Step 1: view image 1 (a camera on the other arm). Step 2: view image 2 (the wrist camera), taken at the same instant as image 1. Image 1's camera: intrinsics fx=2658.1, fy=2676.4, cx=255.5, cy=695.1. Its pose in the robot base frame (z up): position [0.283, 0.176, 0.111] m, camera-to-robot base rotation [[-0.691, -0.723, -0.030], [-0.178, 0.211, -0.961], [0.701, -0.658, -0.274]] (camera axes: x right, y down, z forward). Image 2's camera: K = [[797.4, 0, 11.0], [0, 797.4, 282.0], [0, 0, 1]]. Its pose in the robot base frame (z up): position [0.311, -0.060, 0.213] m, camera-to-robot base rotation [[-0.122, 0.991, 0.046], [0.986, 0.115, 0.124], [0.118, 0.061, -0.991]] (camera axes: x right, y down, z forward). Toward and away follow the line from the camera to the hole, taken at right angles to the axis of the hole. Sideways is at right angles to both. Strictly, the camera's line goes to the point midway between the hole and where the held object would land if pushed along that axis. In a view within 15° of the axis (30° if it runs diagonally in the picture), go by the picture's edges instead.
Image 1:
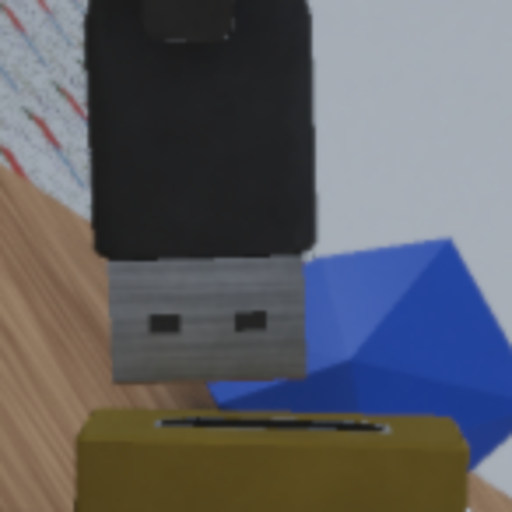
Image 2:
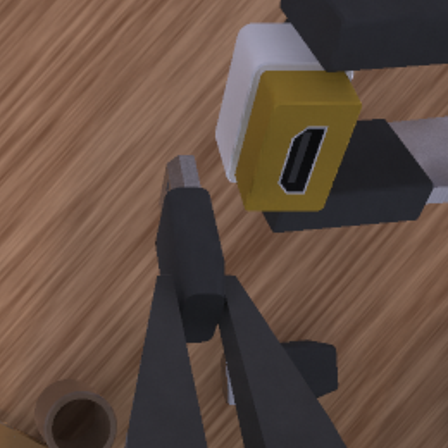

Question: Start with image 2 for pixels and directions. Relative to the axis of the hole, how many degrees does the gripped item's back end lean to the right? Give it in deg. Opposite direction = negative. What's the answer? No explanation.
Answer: -1
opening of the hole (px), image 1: [272, 424]
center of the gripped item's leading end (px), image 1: [210, 379]
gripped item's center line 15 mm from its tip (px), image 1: [203, 168]
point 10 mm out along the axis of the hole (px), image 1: [276, 267]
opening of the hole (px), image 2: [300, 161]
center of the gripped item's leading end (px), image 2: [174, 182]
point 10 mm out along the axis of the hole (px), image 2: [314, 198]
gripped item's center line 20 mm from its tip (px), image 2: [189, 265]
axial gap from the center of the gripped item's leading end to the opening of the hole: 0.5 mm
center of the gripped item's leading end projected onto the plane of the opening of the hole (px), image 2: [174, 181]
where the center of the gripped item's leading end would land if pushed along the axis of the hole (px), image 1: [210, 386]
